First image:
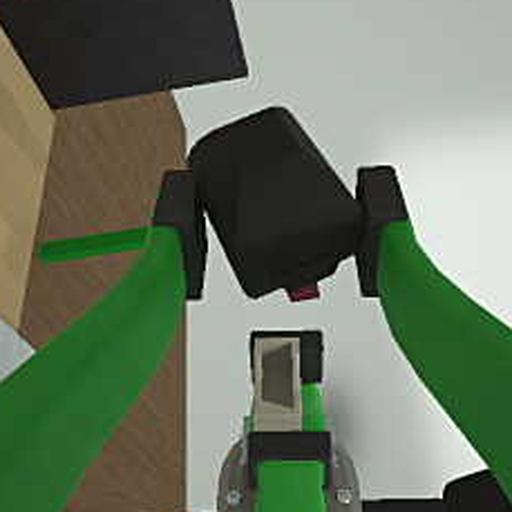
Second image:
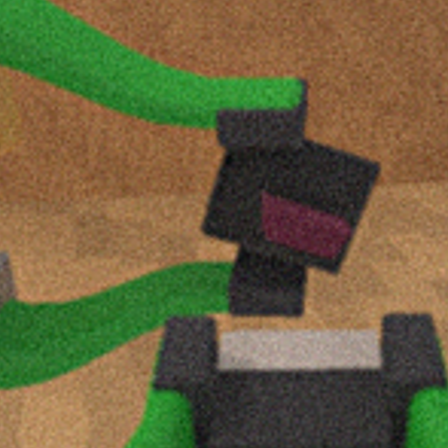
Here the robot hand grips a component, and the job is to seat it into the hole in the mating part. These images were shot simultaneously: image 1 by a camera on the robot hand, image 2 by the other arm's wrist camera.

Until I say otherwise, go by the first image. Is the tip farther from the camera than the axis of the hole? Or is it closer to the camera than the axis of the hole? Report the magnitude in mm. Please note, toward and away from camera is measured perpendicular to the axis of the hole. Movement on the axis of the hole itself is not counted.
1.3 mm farther
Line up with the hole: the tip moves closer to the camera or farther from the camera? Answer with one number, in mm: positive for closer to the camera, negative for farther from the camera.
+1.3
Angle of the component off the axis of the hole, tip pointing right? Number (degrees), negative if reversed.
+9
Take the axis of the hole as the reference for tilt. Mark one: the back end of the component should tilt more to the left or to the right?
right
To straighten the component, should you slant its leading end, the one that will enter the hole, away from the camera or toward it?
toward
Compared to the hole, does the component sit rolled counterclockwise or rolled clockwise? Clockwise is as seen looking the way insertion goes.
Counterclockwise
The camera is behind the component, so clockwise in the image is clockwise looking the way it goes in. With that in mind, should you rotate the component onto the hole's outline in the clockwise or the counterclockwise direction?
Rotate it in the clockwise direction.
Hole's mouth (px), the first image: [276, 374]
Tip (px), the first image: [292, 276]
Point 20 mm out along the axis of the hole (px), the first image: [275, 316]
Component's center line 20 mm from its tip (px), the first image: [275, 210]
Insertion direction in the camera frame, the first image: [0.02, 0.79, 0.62]
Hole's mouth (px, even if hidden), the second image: [299, 360]
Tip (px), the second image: [305, 235]
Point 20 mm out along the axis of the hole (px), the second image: [298, 287]
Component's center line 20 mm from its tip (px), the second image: [291, 201]
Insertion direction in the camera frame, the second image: [0.00, 0.56, -0.83]
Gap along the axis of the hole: 30.6 mm
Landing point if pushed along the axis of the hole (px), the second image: [308, 338]
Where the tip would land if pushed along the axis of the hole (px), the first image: [292, 369]
